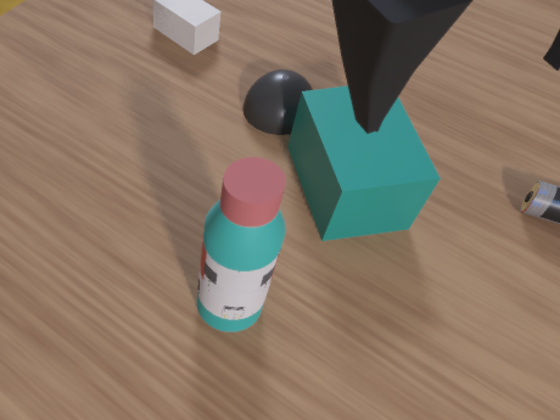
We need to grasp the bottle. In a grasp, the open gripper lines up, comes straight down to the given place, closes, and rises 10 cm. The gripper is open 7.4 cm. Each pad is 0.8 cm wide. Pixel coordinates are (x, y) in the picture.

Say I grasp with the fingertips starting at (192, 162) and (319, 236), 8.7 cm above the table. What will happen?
It's held firmly, and lifts cleanly.
